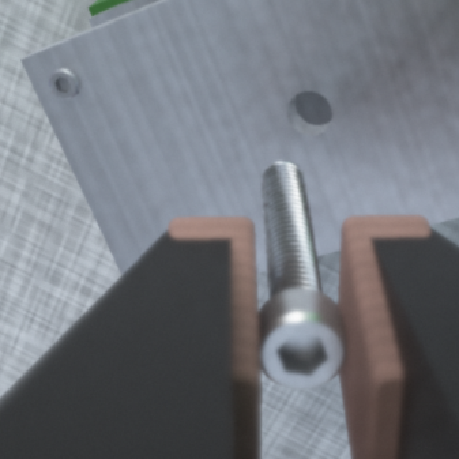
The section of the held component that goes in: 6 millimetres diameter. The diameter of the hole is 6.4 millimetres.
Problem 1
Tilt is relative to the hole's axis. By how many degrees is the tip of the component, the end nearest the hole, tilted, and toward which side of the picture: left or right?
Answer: 16.3° to the left
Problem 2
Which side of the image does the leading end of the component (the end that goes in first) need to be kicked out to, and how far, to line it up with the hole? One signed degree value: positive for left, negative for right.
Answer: -16.3°
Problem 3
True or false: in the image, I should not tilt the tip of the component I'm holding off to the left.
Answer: True
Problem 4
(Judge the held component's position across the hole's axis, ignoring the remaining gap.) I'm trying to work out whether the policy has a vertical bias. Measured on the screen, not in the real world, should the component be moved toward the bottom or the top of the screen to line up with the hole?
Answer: Top
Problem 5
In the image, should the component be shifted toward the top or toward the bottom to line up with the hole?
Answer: Toward the top
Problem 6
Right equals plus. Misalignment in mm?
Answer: -1.0 mm
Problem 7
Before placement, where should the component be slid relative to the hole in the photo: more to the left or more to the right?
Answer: It should be slid more to the right.
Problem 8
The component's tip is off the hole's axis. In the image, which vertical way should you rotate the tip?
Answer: Down
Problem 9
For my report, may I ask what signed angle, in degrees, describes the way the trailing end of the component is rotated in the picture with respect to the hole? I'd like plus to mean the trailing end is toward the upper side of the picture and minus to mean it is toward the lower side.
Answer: -2.8°
